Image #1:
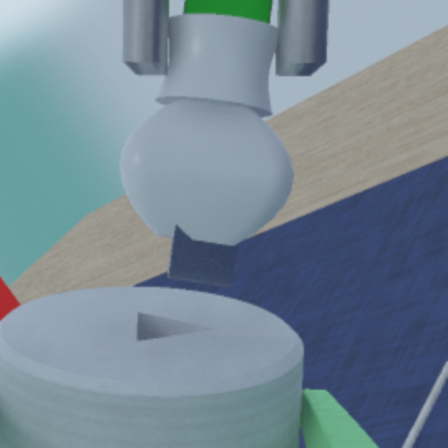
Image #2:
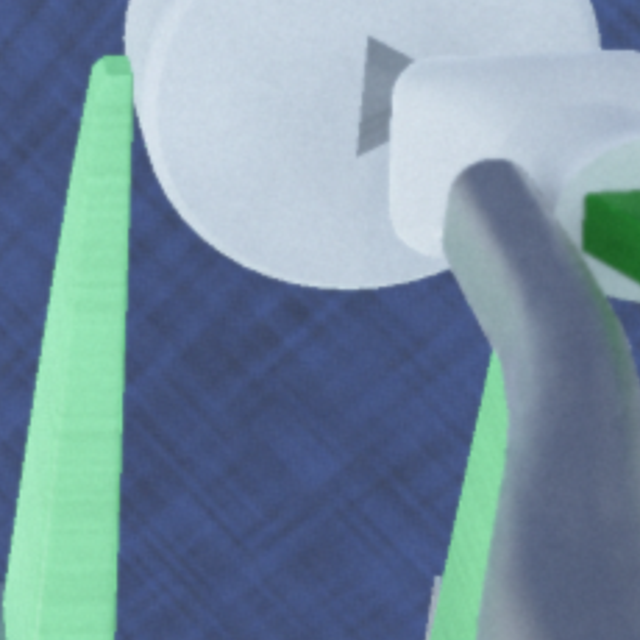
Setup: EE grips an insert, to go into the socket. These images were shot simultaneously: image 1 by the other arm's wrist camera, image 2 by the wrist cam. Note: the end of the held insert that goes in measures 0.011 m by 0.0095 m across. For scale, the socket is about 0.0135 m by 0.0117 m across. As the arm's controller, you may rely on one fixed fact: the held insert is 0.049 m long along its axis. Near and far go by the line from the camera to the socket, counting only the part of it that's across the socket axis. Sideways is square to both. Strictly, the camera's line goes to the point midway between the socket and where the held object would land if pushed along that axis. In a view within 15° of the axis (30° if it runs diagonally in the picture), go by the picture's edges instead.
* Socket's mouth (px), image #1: (163, 326)
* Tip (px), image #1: (188, 280)
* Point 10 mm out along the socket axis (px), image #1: (165, 261)
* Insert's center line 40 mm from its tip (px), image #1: (225, 16)
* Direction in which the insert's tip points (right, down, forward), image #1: [-0.15, 0.99, -0.07]
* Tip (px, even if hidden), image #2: (457, 115)
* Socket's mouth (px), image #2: (401, 96)
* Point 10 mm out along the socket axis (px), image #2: (427, 143)
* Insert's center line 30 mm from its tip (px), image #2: (609, 192)
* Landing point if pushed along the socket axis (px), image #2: (438, 84)
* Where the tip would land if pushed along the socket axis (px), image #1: (187, 325)
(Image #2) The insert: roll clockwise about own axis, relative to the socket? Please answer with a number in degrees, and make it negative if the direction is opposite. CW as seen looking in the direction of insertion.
1
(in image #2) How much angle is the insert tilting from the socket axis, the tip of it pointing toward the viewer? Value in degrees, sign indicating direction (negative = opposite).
-9
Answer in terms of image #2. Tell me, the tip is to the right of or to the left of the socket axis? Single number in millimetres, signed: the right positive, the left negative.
4
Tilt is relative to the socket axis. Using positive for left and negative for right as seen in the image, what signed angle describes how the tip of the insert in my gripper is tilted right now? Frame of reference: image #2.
14°
